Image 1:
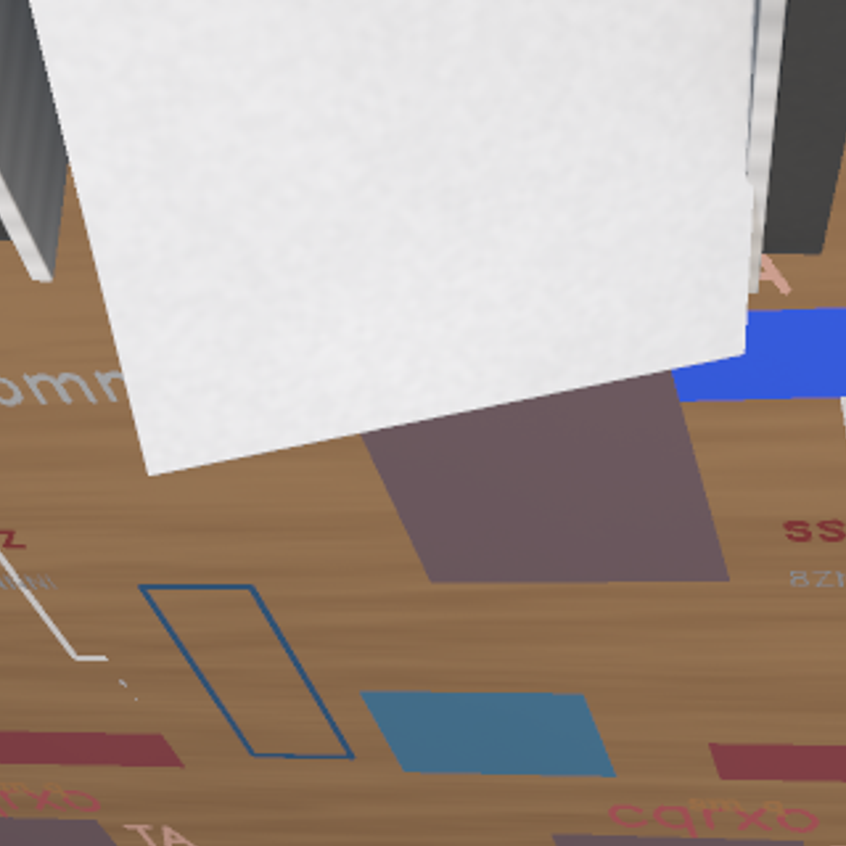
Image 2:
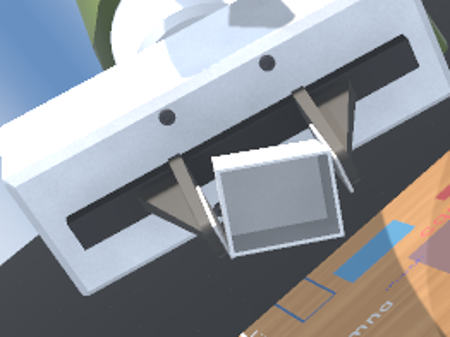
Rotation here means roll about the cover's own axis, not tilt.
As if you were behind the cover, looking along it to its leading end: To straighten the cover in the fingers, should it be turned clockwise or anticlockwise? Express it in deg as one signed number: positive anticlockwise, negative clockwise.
-18.8
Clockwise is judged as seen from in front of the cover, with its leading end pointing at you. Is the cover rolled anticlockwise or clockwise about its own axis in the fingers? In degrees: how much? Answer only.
18.8 deg clockwise
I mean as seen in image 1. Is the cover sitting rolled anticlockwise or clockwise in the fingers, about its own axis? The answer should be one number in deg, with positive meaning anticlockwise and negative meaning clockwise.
18.8
